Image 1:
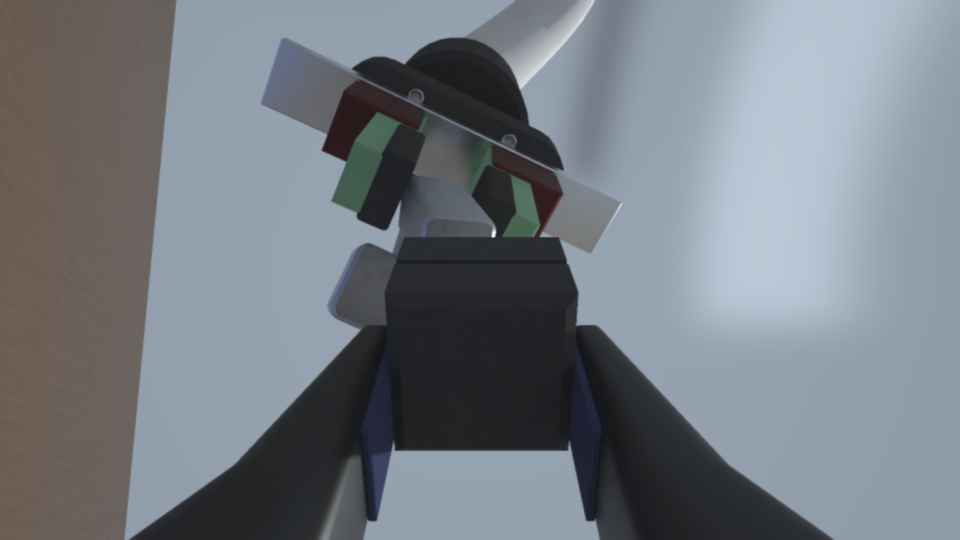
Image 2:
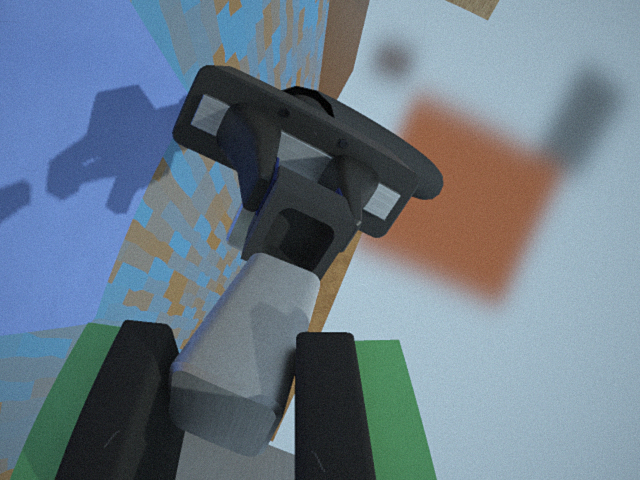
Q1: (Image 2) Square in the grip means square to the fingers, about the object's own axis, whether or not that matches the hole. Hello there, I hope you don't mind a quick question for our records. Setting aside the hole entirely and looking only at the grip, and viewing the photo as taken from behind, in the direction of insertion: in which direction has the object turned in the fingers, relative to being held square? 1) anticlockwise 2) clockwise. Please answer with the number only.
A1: 2

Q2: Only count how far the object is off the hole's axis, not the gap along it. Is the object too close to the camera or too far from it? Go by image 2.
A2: Too close

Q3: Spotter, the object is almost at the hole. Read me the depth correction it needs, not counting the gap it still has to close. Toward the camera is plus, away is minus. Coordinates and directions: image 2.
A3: -2.5 mm

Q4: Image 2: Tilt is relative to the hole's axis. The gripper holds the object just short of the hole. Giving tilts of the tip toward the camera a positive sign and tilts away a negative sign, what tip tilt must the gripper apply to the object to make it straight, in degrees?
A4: +5.6°

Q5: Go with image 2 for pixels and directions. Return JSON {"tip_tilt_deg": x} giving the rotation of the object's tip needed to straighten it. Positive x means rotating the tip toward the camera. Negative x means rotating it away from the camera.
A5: {"tip_tilt_deg": 5.6}

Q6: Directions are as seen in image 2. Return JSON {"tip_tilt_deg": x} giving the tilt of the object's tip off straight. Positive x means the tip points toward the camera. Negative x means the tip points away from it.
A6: {"tip_tilt_deg": -5.6}

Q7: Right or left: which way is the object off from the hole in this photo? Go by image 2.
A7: It's off to the left.

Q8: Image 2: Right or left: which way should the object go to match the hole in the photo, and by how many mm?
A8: Right, 4.7 mm

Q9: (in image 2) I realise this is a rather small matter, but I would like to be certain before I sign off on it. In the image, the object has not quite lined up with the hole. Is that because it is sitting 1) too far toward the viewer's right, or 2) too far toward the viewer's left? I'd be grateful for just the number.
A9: 2

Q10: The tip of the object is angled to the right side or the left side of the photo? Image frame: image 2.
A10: It is angled to the right side.

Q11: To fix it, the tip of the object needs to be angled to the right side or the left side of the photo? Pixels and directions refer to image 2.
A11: It needs to be angled to the left side.

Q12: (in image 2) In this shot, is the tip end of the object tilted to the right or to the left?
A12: It's tilted to the right.

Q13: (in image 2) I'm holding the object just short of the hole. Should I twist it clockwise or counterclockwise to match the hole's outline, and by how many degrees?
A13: Clockwise, 9.2 degrees.
